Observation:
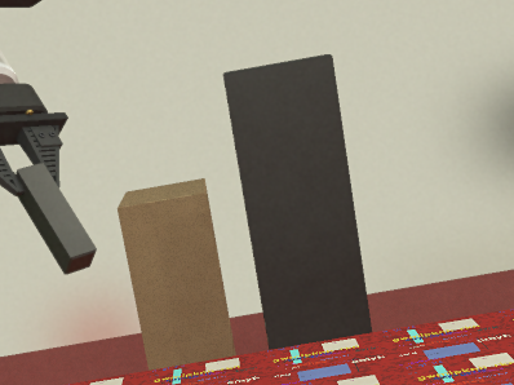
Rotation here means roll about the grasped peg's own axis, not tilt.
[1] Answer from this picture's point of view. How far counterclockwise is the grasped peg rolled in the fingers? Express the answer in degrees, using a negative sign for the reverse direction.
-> 13
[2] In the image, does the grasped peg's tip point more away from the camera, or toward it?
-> toward
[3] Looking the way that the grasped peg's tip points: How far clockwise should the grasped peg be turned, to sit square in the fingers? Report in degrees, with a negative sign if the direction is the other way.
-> -13
